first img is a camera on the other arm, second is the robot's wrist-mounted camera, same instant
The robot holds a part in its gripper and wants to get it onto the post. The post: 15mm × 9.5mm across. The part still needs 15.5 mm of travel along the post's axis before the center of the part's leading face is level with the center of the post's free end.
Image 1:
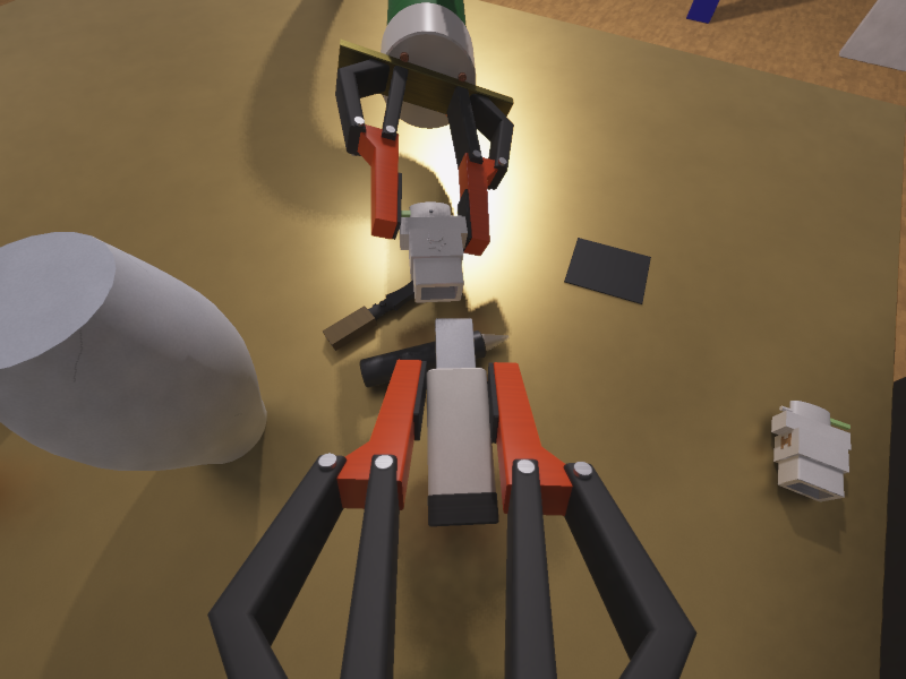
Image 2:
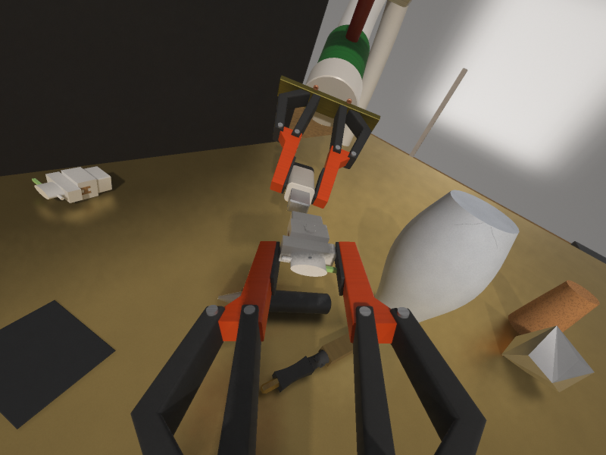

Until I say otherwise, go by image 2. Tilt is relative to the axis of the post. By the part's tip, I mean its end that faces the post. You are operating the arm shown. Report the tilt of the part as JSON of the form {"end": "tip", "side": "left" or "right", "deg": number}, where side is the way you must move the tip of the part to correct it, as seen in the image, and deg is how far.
{"end": "tip", "side": "right", "deg": 3.8}

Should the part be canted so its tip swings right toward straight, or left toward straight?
Right

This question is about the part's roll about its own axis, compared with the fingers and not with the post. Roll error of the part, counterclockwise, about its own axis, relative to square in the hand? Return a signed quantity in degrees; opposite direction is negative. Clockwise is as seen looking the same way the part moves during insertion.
-14.2

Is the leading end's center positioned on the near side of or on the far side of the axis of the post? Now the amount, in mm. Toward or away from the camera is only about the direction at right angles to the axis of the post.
Far side, 3.1 mm

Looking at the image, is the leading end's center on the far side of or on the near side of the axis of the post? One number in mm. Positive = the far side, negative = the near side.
+3.1

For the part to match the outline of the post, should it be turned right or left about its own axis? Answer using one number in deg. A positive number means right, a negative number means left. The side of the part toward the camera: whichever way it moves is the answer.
+2.9

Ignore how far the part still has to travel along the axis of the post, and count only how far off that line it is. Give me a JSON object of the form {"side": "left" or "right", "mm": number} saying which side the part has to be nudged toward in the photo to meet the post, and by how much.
{"side": "left", "mm": 4.8}

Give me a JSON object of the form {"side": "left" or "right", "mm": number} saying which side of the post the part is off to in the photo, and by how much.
{"side": "right", "mm": 4.8}

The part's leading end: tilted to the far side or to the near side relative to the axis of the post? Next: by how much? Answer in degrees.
Near side, 0.9 deg
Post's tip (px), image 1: (453, 322)
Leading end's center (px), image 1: (439, 293)
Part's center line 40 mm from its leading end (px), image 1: (431, 221)
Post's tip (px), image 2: (298, 208)
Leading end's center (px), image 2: (304, 223)
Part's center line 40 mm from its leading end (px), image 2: (307, 260)
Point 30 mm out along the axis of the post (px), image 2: (296, 229)
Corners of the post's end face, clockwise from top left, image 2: (290, 200), (309, 205), (305, 216), (287, 210)
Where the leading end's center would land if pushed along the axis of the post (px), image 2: (304, 212)
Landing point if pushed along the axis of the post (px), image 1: (440, 324)
